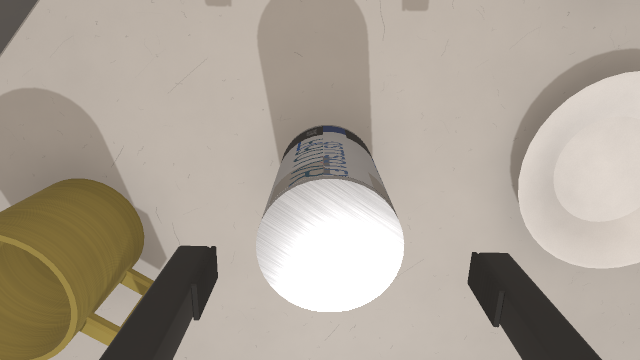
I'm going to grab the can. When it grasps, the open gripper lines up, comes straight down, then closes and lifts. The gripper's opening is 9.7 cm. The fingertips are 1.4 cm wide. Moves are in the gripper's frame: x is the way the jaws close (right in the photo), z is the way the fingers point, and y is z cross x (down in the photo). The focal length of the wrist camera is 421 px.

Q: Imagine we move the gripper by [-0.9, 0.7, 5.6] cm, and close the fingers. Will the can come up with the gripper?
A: Yes

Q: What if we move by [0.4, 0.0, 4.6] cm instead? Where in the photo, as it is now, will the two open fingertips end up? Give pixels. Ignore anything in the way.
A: [247, 215] and [445, 220]

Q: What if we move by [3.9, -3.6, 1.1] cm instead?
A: [320, 166] and [572, 171]

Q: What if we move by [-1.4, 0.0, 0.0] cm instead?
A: [181, 261] and [432, 266]

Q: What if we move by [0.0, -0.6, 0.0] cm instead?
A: [216, 247] and [471, 253]
